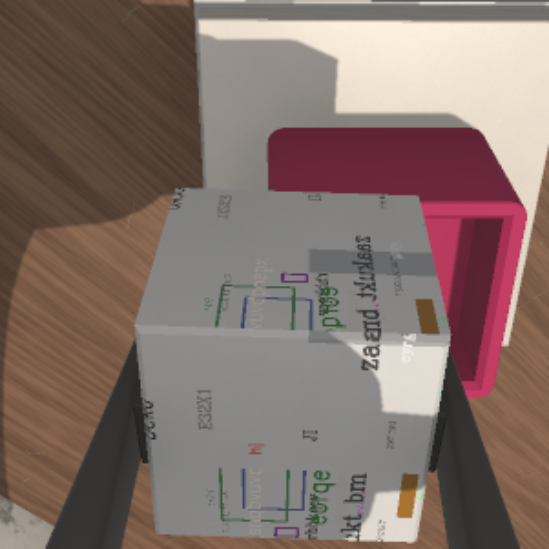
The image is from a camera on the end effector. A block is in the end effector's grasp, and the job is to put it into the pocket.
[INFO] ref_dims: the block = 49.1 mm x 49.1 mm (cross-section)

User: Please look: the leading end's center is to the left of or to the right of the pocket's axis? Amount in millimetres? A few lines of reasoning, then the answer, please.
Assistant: Leading end at (294, 289), pocket at (390, 309)
Gap along the axis ≈ 17.9 mm
Pushed straight in, it lands at (291, 246)
Its miss has a component of 88.0 px left
Scale that way ≈ 4.09 px/mm
Offset = 88.0 / 4.09 = 21.5 mm
So: left, 21.5 mm
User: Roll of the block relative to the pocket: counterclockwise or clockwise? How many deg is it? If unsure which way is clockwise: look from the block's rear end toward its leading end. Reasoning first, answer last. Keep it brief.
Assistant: Across its leading end, its midline runs from (186, 285) to (401, 292)
Matched to the pocket, that would run from (186, 286) to (401, 291)
So it's rolled about 1° clockwise
So: clockwise, 1°
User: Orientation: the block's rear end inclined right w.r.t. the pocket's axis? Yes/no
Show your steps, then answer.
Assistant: Leading end at (294, 289)
30 mm back along its center line: (291, 379)
If it were straight, that would be at (299, 378)
The difference has a component of 8.2 px left
At about 5.28 px/mm, that's 8.2 / 5.28 = 1.6 mm
Its rear end leans asin(1.6 / 30) = 3° that way, so its leading end points right
So: no
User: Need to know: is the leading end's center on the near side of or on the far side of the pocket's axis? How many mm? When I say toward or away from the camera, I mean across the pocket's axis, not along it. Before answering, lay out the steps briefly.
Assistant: Leading end at (294, 289), pocket at (390, 309)
Gap along the axis ≈ 17.9 mm
Pushed straight in, it lands at (291, 246)
Its miss has a component of 76.9 px to the near side
Scale that way ≈ 3.38 px/mm
Offset = 76.9 / 3.38 = 22.8 mm
So: near side, 22.8 mm
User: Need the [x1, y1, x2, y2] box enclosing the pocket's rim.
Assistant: [288, 221, 505, 387]
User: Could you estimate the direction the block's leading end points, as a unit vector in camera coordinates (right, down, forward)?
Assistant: [0.01, -0.55, 0.83]
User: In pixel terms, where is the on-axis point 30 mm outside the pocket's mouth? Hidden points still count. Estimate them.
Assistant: (408, 389)
